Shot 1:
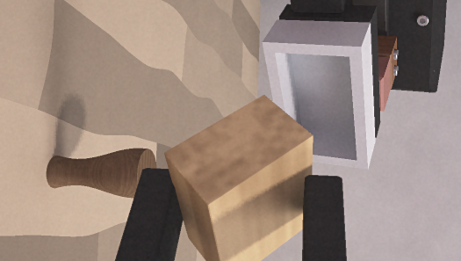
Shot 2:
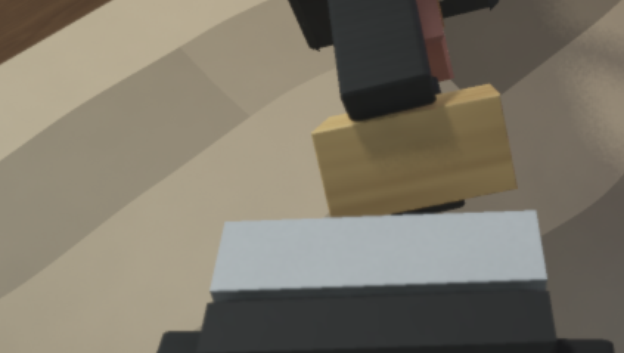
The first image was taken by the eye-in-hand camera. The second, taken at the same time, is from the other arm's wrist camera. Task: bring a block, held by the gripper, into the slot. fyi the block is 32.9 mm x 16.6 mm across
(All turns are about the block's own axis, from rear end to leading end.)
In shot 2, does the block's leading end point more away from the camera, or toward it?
toward
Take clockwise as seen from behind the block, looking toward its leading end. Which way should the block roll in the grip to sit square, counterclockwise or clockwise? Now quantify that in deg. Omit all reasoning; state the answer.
clockwise, 3 degrees
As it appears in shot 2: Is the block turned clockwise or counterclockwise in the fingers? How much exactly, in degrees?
clockwise, 3 degrees
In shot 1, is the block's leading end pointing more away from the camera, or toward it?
away
